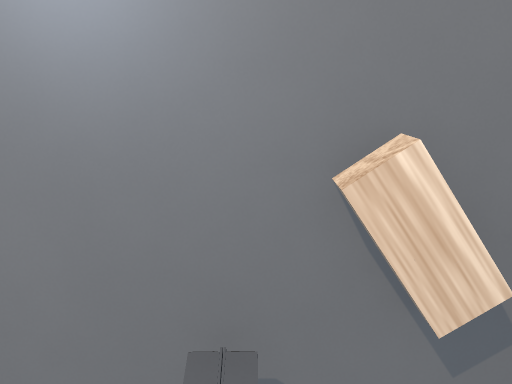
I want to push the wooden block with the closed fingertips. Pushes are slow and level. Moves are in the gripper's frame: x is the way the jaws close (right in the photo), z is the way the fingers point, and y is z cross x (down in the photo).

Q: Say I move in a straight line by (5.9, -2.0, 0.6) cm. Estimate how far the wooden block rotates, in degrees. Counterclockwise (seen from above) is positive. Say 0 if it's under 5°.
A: 35

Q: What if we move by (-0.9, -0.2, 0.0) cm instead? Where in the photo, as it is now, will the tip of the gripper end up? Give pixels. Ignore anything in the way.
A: (189, 355)

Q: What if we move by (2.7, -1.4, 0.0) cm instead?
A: (323, 321)
